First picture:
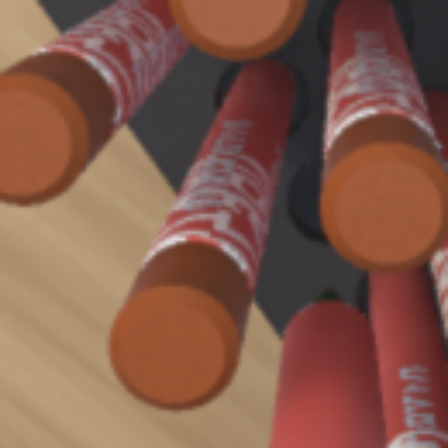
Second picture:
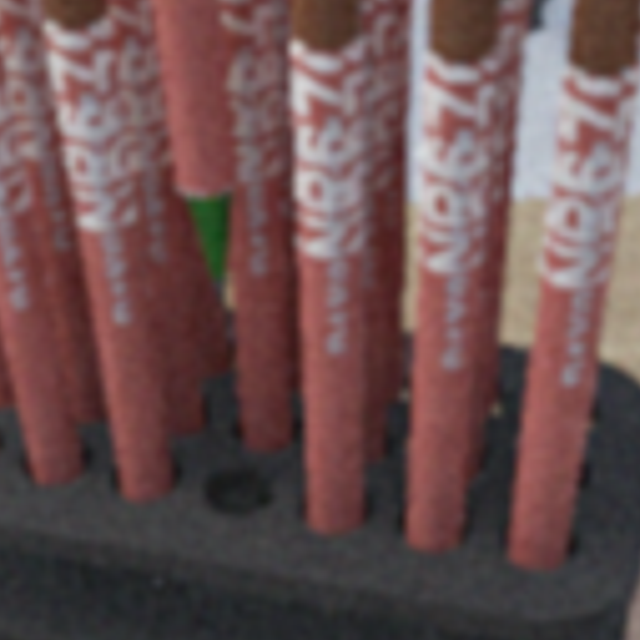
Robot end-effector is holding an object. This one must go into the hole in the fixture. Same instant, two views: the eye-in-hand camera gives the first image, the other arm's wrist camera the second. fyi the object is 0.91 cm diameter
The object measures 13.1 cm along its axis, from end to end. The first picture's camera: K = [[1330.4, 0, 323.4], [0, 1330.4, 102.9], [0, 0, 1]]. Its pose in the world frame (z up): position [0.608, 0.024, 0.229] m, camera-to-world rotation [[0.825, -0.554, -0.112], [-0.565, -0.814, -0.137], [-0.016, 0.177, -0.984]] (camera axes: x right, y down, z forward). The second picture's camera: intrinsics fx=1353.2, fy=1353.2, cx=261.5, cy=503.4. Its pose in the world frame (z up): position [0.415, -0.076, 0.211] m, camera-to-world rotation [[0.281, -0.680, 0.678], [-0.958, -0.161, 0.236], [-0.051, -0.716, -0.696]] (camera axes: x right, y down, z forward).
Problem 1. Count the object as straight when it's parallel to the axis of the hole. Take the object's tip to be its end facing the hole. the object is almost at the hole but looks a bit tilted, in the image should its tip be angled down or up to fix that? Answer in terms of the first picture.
its tip should be angled up.

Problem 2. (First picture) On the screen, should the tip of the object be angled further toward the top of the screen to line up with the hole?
Yes

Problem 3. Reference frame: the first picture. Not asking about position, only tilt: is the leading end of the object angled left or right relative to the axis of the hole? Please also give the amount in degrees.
1° left

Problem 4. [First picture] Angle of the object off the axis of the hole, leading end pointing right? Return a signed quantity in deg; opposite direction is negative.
-1
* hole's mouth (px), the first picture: (332, 201)
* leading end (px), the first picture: (329, 290)
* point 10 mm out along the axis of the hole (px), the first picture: (331, 219)
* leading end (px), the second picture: (223, 304)
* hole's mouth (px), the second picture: (239, 490)
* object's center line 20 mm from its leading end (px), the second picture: (209, 189)
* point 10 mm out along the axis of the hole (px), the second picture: (236, 448)
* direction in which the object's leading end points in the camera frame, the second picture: [0.08, 0.75, 0.65]
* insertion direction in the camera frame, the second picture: [0.05, 0.72, 0.70]
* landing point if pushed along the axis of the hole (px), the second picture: (239, 489)
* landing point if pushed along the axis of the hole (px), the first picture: (333, 201)

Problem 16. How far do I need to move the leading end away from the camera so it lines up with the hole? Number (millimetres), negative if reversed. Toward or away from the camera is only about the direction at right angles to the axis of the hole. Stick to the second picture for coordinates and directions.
0
